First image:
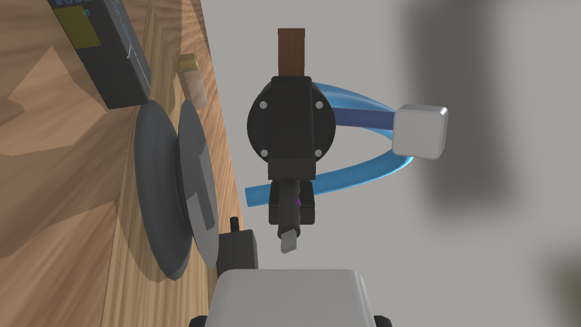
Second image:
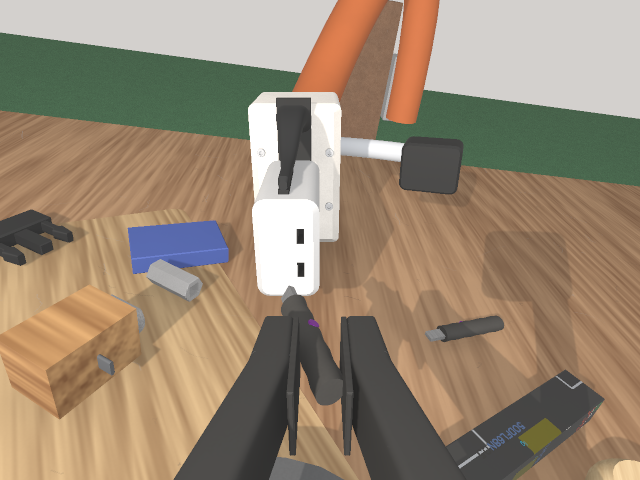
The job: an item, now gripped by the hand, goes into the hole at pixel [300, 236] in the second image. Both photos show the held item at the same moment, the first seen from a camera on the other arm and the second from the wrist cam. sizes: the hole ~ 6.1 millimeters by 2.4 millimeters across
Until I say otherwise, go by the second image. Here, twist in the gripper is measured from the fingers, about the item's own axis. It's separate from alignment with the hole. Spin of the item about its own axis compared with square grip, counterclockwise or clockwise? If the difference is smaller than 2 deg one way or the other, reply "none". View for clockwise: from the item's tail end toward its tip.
clockwise
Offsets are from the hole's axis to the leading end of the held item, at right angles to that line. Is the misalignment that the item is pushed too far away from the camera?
Yes
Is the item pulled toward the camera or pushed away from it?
pushed
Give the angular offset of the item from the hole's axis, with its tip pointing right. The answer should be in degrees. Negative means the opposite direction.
-16.9
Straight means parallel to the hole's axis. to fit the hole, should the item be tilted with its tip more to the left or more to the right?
right
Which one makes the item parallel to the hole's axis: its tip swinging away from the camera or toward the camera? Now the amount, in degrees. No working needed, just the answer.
toward, 2.6 deg
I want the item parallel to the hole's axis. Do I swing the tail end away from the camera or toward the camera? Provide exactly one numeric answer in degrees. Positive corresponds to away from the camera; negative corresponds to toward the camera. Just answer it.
2.6
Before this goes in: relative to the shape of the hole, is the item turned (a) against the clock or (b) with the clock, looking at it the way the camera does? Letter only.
b
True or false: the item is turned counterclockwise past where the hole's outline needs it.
False
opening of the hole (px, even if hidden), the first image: (314, 286)
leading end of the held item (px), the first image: (288, 250)
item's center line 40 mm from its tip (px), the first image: (289, 184)
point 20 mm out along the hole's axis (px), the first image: (311, 253)
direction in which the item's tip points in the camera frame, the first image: [-0.01, 0.58, -0.81]
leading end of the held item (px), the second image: (287, 292)
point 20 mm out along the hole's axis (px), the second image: (297, 260)
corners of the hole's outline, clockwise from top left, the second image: (297, 229), (303, 229), (303, 243), (297, 243)
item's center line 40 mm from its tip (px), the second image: (321, 370)
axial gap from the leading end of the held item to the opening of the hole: 28.2 mm
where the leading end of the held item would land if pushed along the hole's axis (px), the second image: (292, 254)
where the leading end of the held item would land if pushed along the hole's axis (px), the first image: (288, 295)
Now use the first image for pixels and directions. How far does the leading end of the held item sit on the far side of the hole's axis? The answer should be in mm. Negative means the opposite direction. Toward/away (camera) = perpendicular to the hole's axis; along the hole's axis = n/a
3.2
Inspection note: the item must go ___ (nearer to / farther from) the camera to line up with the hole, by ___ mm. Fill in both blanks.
Nearer to, 3.2 mm
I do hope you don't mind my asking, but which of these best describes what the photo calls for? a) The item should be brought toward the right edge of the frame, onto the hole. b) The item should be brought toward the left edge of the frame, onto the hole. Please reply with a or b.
a
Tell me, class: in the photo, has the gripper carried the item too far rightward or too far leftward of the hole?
It has carried it too far leftward.
